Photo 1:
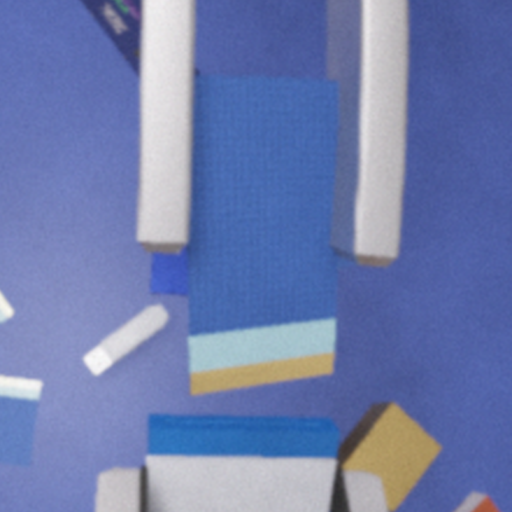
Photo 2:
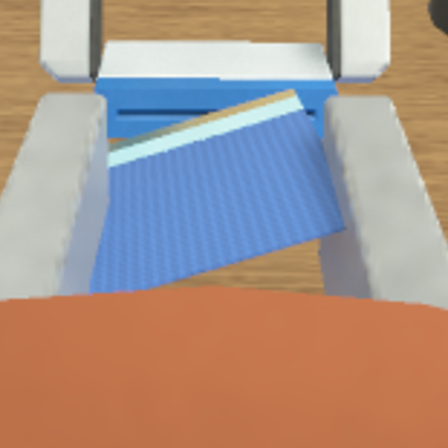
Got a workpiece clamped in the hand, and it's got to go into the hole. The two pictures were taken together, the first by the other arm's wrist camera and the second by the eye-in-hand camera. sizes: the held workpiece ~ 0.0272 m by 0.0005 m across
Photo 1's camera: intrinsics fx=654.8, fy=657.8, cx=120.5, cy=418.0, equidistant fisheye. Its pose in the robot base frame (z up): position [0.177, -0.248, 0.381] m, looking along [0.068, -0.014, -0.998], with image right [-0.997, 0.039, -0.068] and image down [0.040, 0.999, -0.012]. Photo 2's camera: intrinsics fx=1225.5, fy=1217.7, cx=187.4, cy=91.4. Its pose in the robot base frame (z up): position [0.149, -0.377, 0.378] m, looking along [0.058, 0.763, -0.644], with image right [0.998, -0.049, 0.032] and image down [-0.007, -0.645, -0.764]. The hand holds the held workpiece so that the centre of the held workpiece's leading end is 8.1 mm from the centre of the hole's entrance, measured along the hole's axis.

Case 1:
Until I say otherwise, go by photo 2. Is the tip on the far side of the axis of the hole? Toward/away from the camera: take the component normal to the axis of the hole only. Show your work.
Photo 2: tip at (195, 119), hole at (215, 114)
Photo 1: tip at (264, 383), hole at (244, 423)
Let g be the gap along the axis, d the offset away from photo 2's camera, and s the offset to the right in photo 2
s ≈ -2.7 mm
In photo 2 it looks 0.7 mm out along the axis: 0.34 g + 0.94 d + 0.02 s = 0.7
In photo 1 it looks 7.0 mm out along the axis: 0.94 g + 0.35 d - 0.06 s = 7.0
Solving: g = 8.1 mm, d = -2.1 mm
Final answer: no

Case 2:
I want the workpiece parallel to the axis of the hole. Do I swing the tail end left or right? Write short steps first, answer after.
Tip at (195, 119)
50 mm back along its center line: (226, 262)
If it were straight, that would be at (193, 299)
The difference has a component of 33.7 px right
At about 10.59 px/mm, that's 33.7 / 10.59 = 3.2 mm
Its tail end leans asin(3.2 / 50) = 4° that way, so its tip points left
Final answer: left

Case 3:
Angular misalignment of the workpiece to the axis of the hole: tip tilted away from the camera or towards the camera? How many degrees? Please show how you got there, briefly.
If it were straight, the workpiece would be seen about 20° from end-on
It's seen about 16° from end-on
Its tail end leans 20 - 16 = 4° towards the camera, so its tip points away from the camera
Final answer: away, 4°

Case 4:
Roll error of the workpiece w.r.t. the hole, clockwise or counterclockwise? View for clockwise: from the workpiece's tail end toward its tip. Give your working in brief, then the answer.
Across its tip, its midline runs from (103, 147) to (288, 91)
Matched to the hole, that would run from (98, 121) to (291, 118)
So it's rolled about 17° counterclockwise
Final answer: counterclockwise

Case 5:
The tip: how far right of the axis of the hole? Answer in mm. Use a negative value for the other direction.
-2.7

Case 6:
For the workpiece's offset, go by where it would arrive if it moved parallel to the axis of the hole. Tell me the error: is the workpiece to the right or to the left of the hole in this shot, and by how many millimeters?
To the left, 2.7 millimeters

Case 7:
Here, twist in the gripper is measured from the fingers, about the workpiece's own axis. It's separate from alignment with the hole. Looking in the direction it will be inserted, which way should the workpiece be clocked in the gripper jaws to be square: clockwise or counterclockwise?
Clockwise

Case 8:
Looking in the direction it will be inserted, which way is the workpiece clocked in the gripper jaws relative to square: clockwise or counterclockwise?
Counterclockwise

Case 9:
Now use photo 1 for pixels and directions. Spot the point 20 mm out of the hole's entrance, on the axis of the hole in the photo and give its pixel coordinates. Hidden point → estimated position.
(251, 311)

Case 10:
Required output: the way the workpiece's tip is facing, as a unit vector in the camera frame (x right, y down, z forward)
[0.06, 0.90, 0.42]

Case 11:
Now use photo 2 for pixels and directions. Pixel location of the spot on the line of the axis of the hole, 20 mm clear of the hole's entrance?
(216, 168)

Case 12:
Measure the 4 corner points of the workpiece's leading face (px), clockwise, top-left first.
(102, 146), (287, 90), (288, 93), (103, 149)

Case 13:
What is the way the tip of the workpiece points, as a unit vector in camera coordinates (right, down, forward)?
[-0.05, -0.25, 0.97]

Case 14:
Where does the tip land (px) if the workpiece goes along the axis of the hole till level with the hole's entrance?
(195, 99)

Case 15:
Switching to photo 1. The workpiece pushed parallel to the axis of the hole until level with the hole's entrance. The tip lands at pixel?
(261, 427)
